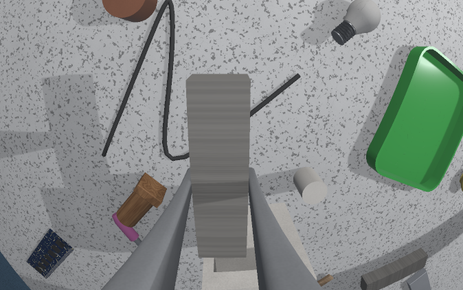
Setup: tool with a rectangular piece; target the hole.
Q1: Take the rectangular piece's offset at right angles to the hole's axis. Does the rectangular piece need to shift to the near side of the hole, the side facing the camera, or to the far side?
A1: near
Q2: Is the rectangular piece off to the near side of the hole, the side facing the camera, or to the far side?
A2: far
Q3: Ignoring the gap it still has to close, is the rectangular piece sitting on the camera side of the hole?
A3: No
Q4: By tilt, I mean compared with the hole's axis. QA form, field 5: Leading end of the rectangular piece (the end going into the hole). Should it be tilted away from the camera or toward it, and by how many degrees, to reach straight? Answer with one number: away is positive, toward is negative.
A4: -3°
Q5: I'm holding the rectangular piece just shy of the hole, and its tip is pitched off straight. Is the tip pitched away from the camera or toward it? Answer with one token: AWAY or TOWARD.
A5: AWAY
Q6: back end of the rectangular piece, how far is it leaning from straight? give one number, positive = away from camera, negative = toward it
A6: -3°
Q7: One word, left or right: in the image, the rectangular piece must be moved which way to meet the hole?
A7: right
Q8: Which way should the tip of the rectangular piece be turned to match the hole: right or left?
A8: Right
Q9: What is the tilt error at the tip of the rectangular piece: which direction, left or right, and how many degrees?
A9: Left, 2°
